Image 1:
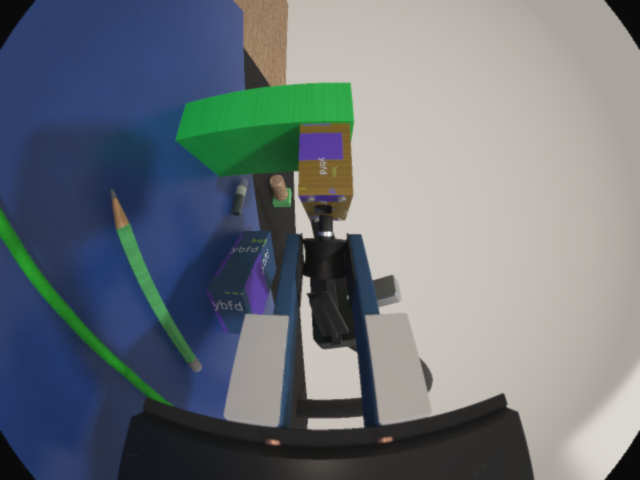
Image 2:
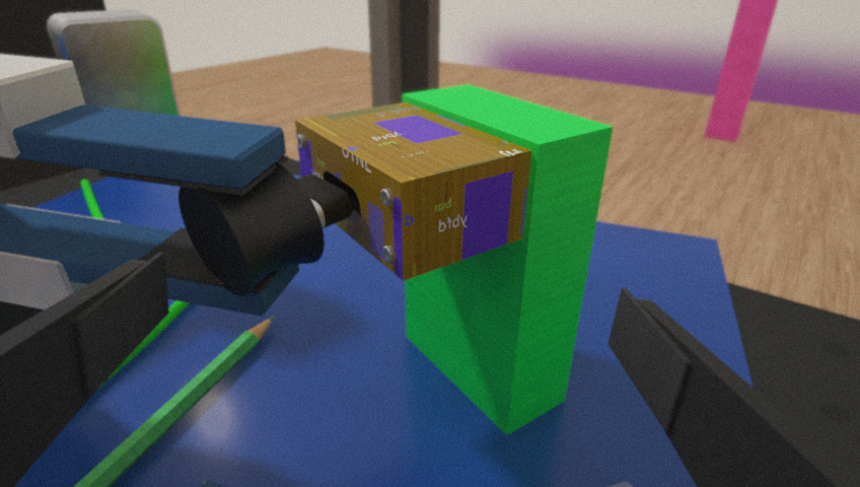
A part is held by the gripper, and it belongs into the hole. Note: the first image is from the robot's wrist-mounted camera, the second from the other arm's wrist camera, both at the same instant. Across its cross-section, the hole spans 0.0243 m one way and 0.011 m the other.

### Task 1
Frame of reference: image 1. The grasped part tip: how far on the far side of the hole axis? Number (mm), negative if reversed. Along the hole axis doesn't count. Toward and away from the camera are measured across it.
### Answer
0.6
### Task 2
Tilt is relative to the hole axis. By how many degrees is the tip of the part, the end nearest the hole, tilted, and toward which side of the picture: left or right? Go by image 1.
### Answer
2° to the right
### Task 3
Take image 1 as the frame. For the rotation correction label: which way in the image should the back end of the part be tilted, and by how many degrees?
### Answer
Right, 2°
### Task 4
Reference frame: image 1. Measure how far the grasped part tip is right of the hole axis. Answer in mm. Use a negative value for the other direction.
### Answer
1.8
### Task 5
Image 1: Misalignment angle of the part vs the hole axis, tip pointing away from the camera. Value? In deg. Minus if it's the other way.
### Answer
-10
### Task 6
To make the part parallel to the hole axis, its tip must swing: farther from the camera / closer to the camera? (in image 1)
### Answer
farther
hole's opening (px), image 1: (323, 209)
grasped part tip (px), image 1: (326, 215)
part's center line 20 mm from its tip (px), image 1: (324, 248)
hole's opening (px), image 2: (340, 197)
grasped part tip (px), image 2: (330, 194)
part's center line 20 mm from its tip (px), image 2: (267, 219)
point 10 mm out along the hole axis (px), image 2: (308, 204)
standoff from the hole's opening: 3.5 mm
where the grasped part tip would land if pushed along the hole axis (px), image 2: (341, 192)
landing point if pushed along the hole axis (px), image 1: (325, 210)
